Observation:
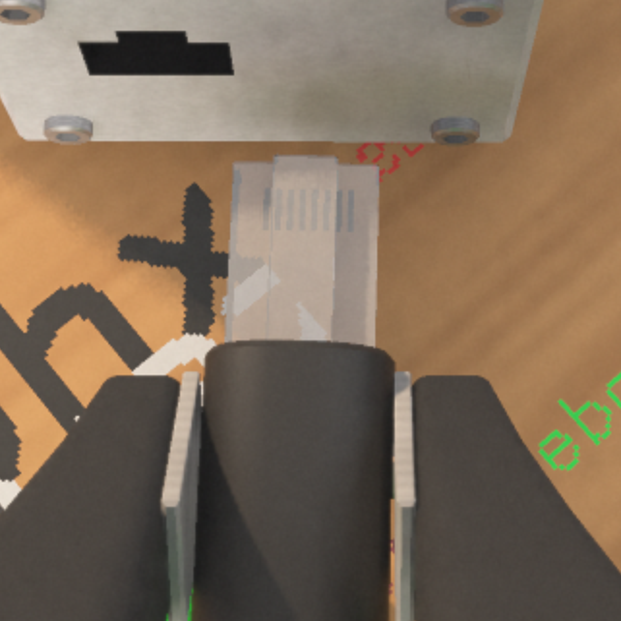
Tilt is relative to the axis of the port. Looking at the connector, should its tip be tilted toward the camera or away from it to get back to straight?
away
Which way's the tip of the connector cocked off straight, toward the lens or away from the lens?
Toward
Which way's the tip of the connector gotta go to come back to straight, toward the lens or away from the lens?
Away
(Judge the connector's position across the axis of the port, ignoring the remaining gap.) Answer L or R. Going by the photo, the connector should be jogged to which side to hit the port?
L
